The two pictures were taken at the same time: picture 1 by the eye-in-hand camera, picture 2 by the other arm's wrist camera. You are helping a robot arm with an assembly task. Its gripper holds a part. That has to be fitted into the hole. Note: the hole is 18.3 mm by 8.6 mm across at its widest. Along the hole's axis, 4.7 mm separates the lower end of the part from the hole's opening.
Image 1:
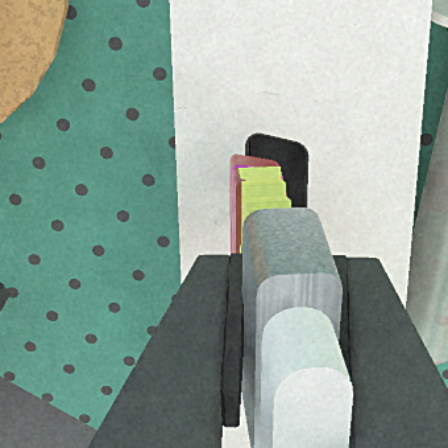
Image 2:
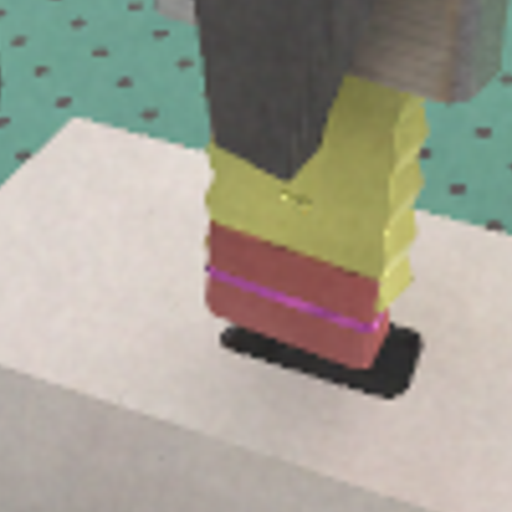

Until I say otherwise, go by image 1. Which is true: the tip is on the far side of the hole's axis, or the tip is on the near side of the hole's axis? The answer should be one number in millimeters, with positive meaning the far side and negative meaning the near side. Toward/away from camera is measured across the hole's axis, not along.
-0.3
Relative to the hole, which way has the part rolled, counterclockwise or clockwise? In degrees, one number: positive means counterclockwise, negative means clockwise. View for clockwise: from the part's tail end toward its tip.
-1
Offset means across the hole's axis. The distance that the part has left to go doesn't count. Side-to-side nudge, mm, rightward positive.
3.4 mm
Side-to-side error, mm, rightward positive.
-3.4 mm
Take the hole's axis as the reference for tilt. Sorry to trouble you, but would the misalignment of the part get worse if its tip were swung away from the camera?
No
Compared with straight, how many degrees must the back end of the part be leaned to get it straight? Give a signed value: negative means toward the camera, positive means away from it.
-3°
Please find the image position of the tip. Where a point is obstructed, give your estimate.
[253, 202]
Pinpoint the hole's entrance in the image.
[276, 192]
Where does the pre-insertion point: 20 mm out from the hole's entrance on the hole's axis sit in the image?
[273, 253]
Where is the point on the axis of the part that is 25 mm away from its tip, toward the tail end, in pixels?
[274, 294]
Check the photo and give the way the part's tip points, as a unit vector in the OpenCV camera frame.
[-0.12, -0.57, 0.81]
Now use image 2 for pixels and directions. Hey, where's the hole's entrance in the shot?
[327, 341]
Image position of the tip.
[302, 323]
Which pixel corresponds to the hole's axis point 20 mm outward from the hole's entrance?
[313, 167]
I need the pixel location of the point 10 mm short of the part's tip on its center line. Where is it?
[309, 229]
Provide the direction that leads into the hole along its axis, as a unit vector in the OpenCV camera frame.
[0.05, 0.81, 0.59]
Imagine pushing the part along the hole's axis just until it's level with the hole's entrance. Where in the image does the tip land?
[306, 362]
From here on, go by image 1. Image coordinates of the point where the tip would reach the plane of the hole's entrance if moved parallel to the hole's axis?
[254, 189]
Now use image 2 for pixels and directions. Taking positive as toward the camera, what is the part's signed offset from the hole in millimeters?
+2.6 mm
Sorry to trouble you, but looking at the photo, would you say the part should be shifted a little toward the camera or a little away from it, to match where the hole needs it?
away
